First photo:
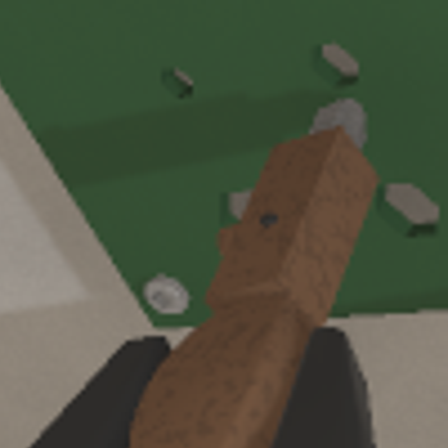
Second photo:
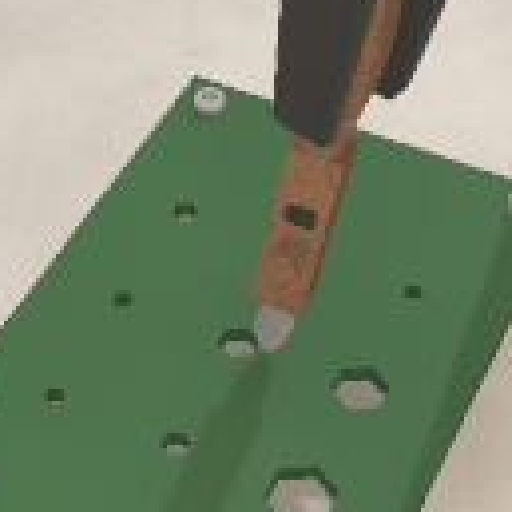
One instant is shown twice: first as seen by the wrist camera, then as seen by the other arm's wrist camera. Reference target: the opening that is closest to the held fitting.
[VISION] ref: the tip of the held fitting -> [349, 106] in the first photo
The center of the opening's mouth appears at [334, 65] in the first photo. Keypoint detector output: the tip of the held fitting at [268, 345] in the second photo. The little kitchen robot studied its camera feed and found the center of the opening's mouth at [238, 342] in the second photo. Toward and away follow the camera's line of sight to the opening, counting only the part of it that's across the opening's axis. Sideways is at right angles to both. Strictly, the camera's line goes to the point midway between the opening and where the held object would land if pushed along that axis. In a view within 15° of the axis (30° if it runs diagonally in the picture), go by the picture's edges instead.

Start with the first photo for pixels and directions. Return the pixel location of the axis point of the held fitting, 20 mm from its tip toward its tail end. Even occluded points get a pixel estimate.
[298, 229]
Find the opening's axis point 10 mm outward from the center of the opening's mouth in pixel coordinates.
[287, 118]
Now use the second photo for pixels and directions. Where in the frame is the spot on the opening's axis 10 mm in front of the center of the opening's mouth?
[240, 291]
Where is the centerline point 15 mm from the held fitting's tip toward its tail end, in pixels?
[292, 258]
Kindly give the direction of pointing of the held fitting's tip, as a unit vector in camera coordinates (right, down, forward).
[-0.18, 0.65, 0.74]
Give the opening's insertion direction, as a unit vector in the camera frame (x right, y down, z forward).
[0.00, 0.55, 0.83]
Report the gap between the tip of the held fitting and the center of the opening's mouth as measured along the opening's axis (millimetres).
1.1
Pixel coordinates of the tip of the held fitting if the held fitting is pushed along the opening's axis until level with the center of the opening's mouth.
[267, 351]
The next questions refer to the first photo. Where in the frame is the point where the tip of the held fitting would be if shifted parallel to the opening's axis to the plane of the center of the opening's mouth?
[354, 100]
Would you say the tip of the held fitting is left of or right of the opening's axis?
right
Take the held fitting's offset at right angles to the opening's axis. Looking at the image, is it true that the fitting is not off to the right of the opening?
No
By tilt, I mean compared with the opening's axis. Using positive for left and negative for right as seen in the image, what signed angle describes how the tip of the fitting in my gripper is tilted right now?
11°
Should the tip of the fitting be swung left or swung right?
It should be swung right.
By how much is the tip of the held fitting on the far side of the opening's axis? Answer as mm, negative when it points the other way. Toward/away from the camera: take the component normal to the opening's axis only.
2.0
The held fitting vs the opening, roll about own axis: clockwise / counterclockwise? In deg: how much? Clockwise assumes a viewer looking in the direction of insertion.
Hard to tell from this view: somewhere between 19° clockwise and 9° counterclockwise. I'd look again from closer, or from another side.
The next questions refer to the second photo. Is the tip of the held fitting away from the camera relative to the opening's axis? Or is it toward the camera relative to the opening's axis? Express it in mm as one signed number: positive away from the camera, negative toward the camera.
-1.4
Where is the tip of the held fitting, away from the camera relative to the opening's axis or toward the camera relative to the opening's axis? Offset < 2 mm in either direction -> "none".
none
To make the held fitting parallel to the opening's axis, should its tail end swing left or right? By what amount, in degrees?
10° left
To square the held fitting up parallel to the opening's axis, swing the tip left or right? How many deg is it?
10° right
